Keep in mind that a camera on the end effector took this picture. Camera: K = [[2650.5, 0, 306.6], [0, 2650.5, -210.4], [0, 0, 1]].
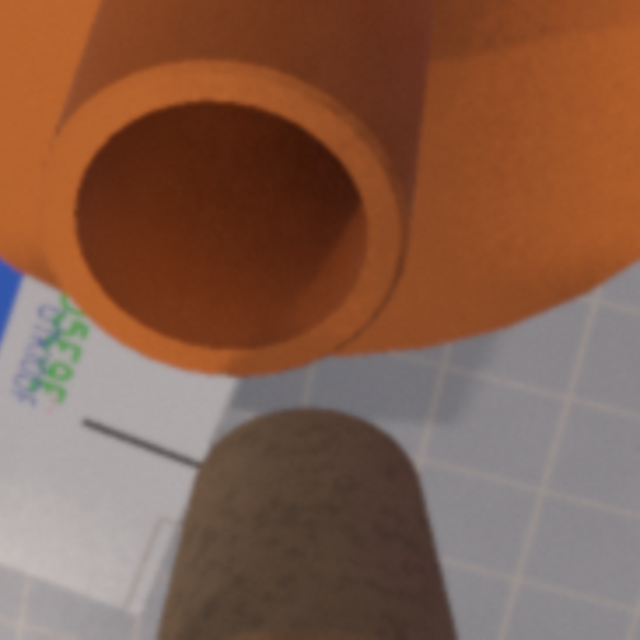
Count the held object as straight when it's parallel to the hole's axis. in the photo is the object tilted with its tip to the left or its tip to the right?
left

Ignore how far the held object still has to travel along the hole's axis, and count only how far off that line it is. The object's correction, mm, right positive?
-6.1 mm

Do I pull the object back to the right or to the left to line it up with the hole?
left

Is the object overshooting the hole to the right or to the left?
right

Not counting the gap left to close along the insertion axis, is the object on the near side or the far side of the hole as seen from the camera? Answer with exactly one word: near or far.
far
